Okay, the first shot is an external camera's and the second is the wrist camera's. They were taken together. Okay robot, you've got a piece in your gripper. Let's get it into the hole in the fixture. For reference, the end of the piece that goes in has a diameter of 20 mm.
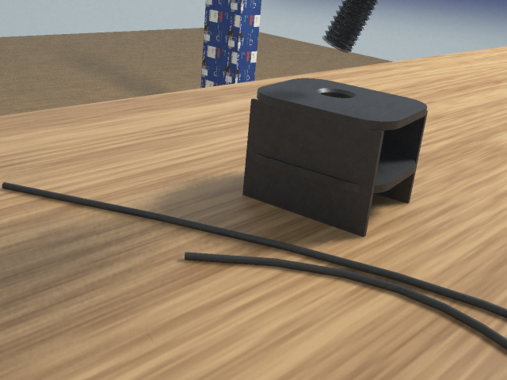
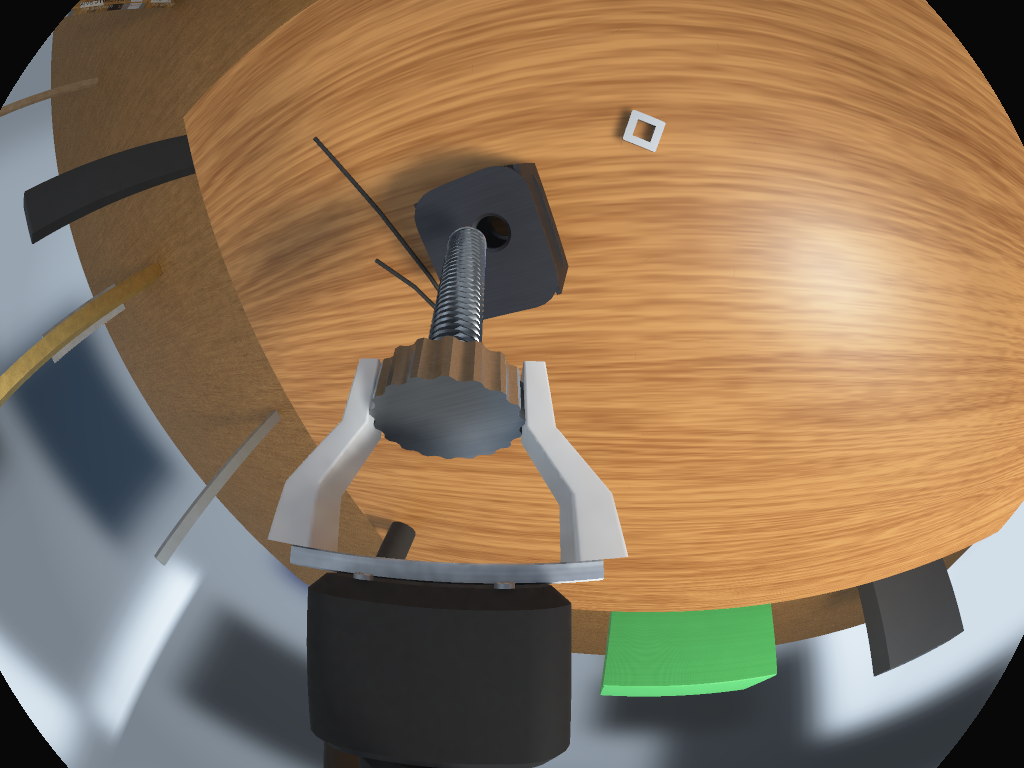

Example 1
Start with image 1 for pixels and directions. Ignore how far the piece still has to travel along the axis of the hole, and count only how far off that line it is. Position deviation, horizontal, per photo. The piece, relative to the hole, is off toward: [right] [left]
Left
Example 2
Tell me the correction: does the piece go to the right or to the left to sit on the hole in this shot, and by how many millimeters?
To the right, 3.9 millimeters
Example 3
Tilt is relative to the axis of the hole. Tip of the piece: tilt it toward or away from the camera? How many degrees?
Toward, 2°
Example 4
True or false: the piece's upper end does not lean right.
false
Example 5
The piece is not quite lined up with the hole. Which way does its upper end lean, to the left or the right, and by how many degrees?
To the right, 21°
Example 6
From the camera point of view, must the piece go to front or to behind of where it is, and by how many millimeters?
To behind, 2.5 mm
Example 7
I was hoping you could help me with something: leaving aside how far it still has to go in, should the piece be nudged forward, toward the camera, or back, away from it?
back
